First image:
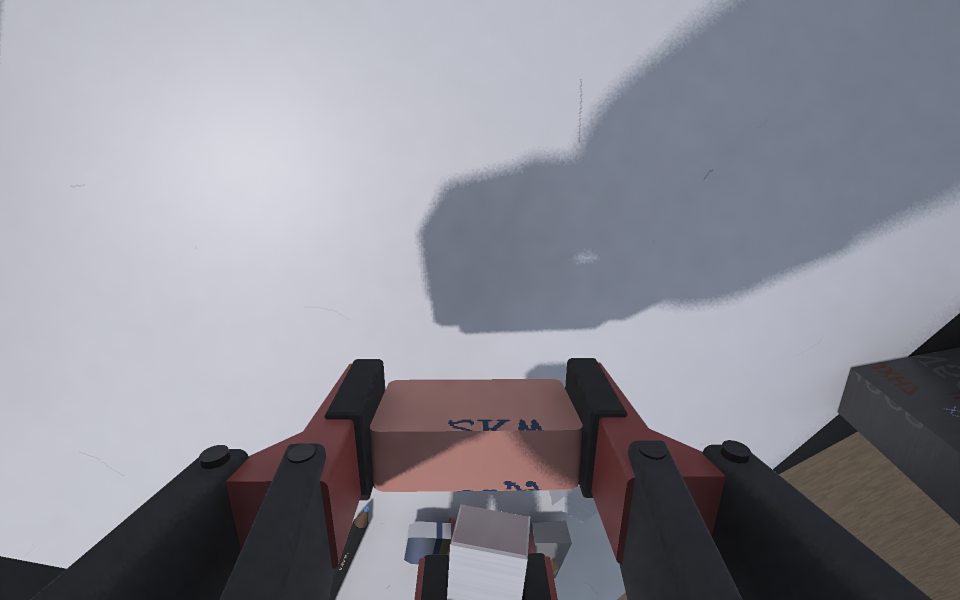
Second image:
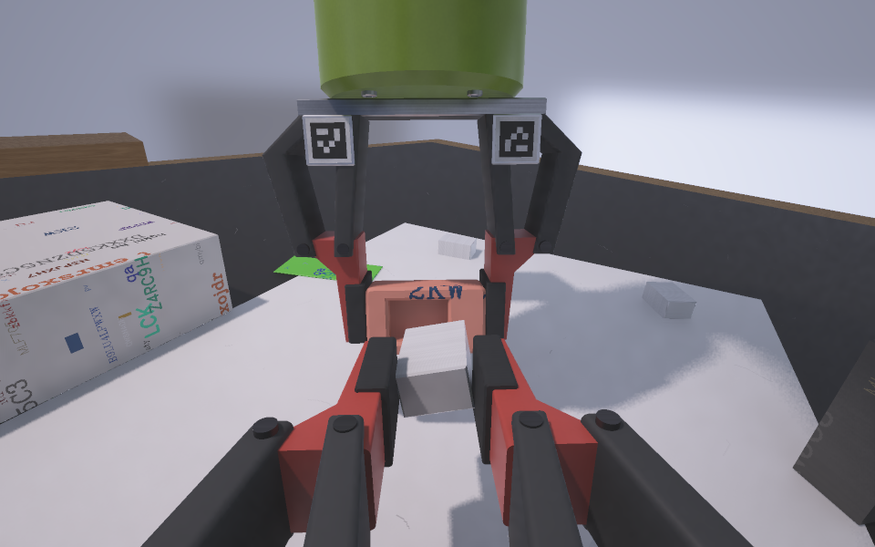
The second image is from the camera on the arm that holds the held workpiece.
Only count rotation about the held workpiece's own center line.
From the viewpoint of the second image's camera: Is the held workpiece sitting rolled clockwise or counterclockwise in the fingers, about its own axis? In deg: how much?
counterclockwise, 10°
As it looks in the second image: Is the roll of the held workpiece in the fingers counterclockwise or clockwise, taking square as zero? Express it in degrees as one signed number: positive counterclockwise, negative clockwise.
10
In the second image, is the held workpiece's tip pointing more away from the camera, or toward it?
away
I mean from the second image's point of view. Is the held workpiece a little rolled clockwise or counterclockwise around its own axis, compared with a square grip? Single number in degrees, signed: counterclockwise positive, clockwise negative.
10
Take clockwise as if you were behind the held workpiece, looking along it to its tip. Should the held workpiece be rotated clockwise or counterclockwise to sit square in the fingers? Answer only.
clockwise
